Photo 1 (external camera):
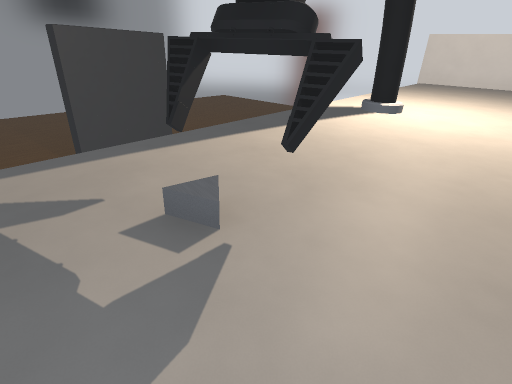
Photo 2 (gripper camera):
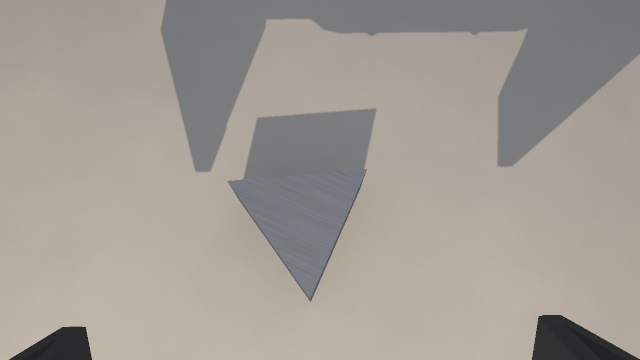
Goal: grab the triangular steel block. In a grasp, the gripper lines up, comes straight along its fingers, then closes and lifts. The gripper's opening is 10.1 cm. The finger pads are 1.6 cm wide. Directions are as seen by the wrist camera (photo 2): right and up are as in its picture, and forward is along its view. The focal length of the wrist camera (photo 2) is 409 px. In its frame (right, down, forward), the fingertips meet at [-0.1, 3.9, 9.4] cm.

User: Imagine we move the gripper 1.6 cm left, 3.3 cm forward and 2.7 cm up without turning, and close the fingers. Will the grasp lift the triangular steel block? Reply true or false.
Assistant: false

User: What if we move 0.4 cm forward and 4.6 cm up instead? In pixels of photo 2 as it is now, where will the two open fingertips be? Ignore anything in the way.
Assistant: [100, 156] and [525, 150]
